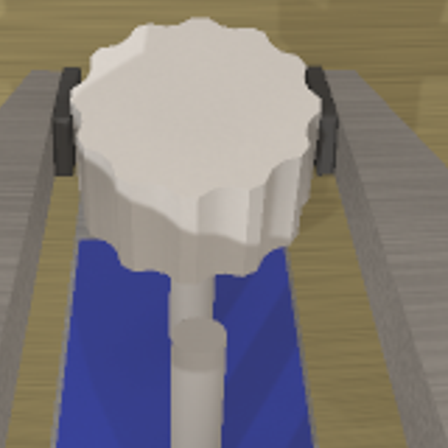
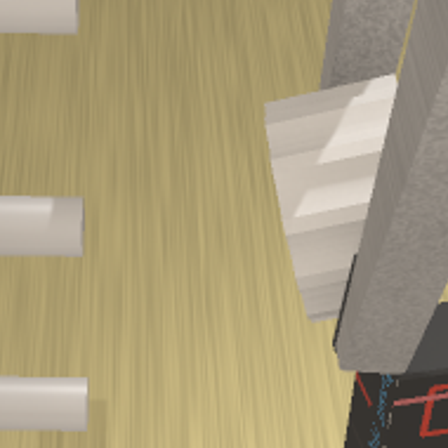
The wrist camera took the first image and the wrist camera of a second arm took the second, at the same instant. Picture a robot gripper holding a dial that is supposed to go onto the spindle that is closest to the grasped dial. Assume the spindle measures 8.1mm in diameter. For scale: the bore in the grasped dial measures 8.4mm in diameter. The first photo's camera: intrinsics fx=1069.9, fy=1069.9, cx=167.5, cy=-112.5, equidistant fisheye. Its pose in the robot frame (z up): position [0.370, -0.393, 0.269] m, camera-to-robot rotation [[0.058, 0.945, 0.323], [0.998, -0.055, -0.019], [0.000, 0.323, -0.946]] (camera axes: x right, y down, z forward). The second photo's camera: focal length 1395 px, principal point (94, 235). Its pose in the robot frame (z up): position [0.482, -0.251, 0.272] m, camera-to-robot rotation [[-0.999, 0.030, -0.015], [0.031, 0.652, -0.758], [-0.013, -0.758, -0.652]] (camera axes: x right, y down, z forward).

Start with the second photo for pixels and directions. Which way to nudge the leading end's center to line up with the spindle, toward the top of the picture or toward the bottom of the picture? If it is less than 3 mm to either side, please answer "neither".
neither

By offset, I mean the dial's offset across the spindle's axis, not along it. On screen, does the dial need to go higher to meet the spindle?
No

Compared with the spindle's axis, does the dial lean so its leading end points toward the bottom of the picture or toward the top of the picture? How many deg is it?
Down, 12°

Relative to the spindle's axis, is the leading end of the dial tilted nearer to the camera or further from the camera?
Further

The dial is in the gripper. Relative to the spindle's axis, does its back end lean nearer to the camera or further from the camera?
Nearer
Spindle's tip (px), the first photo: (199, 334)
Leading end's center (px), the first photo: (193, 190)
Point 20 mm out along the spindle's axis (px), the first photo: (202, 229)
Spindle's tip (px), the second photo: (83, 226)
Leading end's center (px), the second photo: (288, 213)
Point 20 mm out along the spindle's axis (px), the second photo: (231, 228)
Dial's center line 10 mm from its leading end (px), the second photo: (362, 197)
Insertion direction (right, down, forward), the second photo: [-1.00, -0.01, 0.03]
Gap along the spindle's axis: 27.7 mm
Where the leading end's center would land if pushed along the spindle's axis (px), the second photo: (83, 210)
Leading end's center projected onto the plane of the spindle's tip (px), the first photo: (190, 342)

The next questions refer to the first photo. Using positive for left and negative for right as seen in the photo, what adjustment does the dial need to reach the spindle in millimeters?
-1.3 mm
